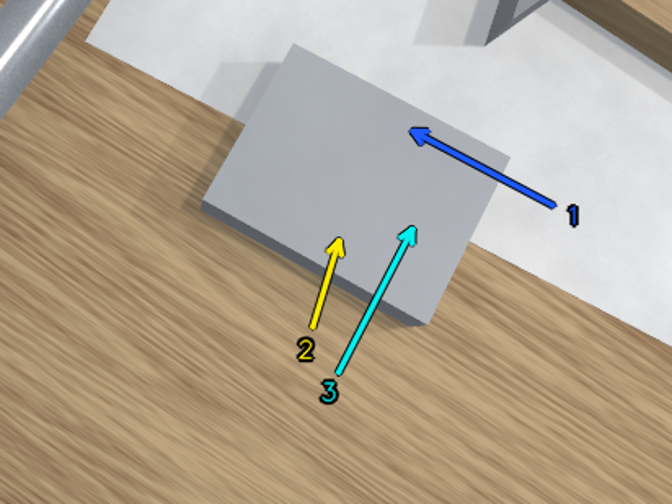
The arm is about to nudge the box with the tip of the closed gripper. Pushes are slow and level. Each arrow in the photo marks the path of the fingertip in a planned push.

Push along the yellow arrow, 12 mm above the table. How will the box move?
It slides along with almost no turn.
